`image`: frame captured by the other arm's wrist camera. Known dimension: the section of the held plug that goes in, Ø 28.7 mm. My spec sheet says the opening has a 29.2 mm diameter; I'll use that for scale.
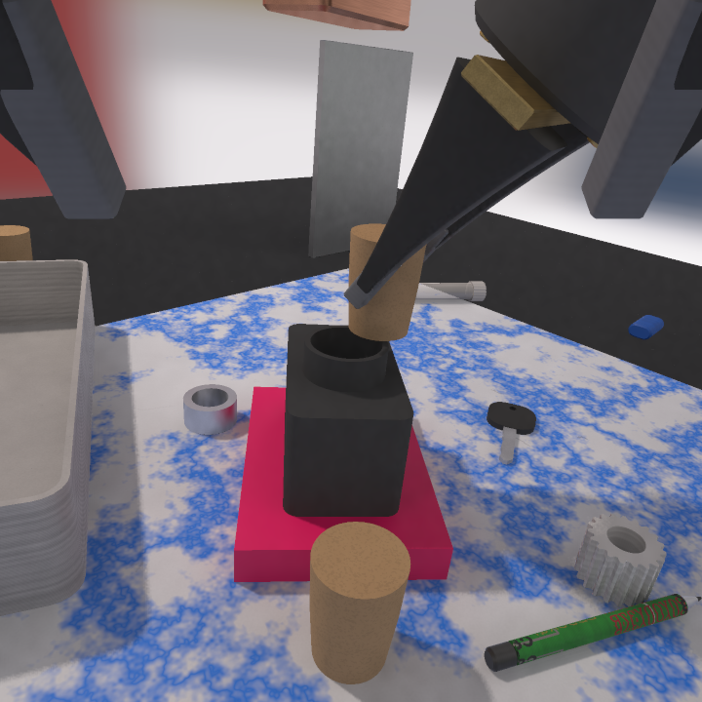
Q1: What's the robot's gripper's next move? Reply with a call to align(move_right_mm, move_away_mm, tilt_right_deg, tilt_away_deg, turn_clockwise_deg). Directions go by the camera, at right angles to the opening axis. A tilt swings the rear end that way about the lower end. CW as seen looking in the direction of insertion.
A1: align(-12.3, -14.7, 0, 0, 0)
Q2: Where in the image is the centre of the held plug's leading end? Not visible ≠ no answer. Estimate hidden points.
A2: (378, 328)
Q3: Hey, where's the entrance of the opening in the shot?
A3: (346, 342)
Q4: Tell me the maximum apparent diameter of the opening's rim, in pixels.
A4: 72
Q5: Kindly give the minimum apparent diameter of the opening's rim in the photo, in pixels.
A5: 31
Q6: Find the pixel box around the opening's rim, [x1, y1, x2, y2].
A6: [310, 327, 382, 358]
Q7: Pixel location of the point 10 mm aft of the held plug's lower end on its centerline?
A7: (380, 306)
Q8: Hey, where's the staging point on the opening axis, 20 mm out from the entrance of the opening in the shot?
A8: (350, 295)
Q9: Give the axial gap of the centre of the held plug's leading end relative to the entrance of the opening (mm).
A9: 1.0
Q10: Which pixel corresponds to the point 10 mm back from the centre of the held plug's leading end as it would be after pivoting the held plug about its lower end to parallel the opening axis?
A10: (380, 306)
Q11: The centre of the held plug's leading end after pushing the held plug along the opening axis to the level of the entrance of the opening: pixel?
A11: (377, 330)
